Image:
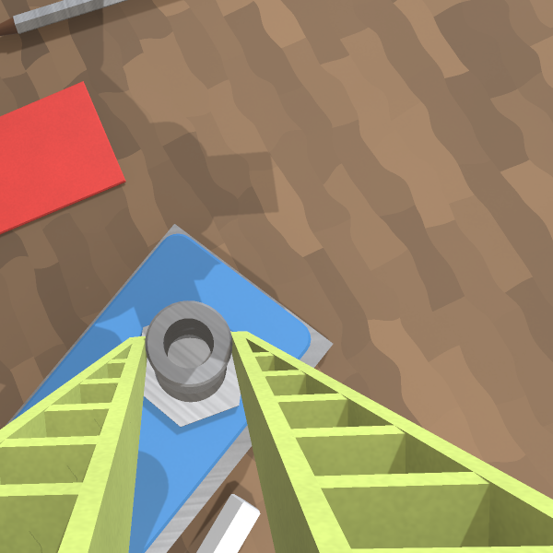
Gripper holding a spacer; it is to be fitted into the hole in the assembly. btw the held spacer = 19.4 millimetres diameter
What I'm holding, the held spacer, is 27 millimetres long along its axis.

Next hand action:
It's lined up and straight, so guide it straight in.
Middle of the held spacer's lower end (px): (189, 356)
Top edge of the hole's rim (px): (189, 329)
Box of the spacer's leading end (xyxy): [151, 319, 227, 393]
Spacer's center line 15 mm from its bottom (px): (188, 349)
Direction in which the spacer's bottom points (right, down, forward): [0.12, 0.20, 0.97]
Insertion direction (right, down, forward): [0.13, 0.21, 0.97]
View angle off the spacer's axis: 6 degrees
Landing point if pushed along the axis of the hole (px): (190, 365)
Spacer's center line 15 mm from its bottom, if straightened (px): (188, 348)
